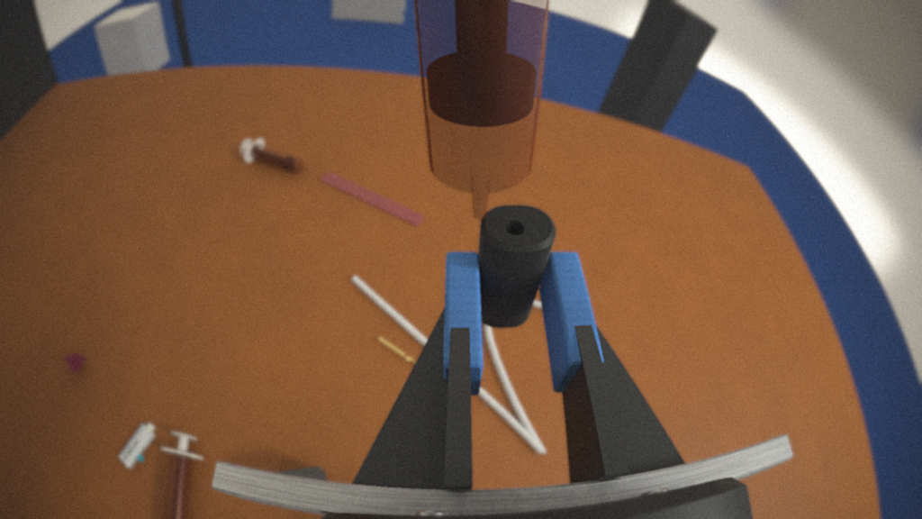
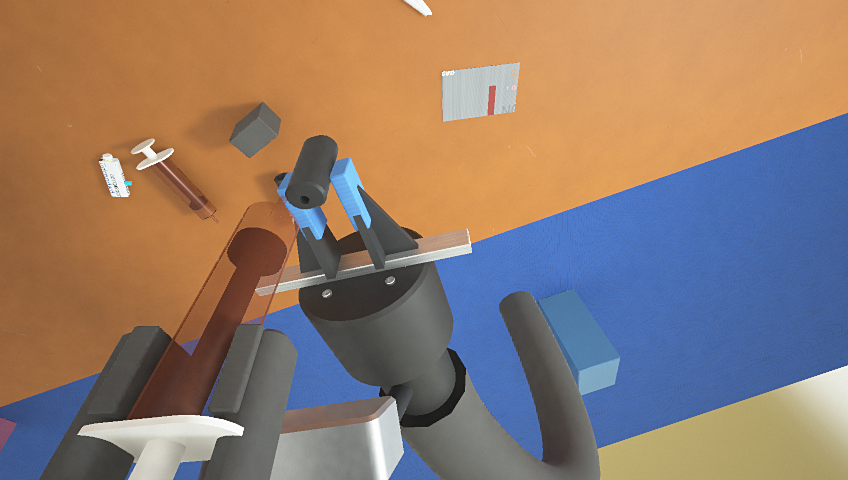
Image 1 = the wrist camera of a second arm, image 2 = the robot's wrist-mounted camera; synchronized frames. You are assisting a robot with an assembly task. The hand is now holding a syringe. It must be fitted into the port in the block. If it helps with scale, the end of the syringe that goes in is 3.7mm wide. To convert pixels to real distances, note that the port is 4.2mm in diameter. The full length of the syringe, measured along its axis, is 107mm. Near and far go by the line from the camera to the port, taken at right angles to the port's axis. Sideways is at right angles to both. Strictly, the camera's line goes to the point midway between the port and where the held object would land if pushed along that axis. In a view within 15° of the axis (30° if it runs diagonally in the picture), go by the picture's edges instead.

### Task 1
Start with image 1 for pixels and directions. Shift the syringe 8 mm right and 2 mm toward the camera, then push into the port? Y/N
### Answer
Yes. It's already straight, so go ahead.

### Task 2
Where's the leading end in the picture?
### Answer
[479, 215]

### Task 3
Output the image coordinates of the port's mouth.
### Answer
[515, 227]

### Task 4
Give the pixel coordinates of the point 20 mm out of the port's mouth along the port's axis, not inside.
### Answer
[527, 153]

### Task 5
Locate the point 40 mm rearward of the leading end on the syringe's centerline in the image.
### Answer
[481, 33]

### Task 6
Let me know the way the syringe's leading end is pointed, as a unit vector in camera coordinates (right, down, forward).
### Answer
[0.03, 0.62, 0.79]

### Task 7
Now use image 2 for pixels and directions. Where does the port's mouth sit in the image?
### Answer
[304, 200]

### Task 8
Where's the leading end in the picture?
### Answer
[283, 198]

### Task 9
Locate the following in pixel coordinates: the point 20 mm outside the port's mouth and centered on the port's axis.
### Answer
[293, 234]

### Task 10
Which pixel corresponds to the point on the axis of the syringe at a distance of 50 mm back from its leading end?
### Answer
[237, 296]

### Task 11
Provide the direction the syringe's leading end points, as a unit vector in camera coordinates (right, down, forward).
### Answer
[0.00, -0.68, 0.73]

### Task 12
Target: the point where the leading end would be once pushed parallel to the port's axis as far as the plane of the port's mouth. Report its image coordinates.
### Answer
[283, 197]

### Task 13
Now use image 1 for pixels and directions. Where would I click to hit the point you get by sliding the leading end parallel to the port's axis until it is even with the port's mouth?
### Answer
[479, 215]
